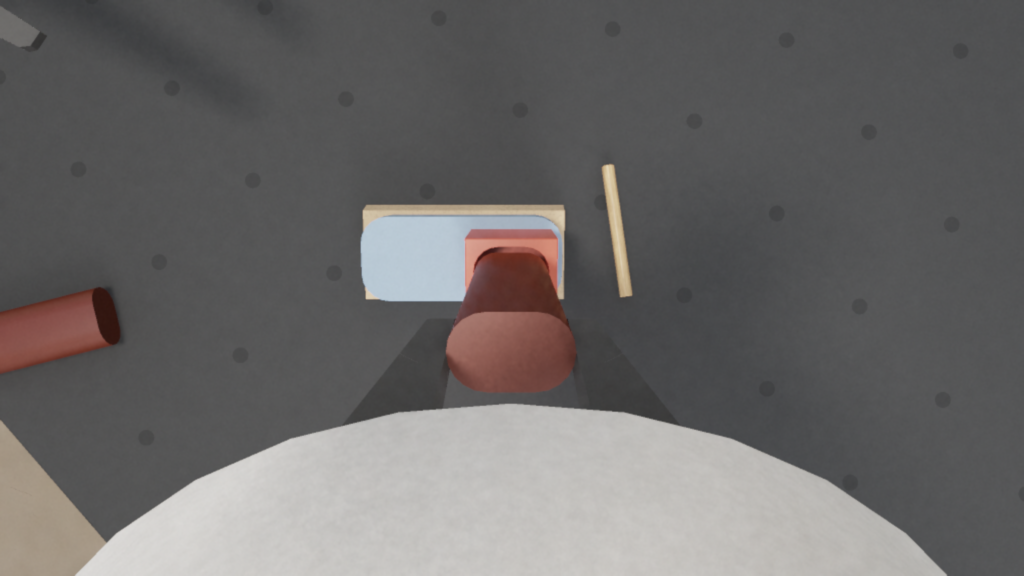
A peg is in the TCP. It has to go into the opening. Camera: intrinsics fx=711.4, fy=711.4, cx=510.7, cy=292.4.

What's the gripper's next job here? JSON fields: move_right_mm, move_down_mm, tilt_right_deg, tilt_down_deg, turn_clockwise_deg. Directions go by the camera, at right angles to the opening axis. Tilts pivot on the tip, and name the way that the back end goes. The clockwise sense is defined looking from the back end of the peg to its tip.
{"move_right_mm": 0.0, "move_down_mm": -0.6, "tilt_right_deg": 0, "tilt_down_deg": 0, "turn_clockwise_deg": 0}

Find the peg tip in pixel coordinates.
[511, 275]

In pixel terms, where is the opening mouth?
[511, 271]

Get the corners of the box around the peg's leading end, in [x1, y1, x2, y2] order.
[474, 252, 547, 298]

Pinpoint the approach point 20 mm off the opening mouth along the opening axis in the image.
[511, 279]

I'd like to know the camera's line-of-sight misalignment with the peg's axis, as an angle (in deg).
8 degrees

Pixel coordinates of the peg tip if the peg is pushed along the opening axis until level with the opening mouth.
[511, 273]

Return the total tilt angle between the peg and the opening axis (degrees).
0 degrees
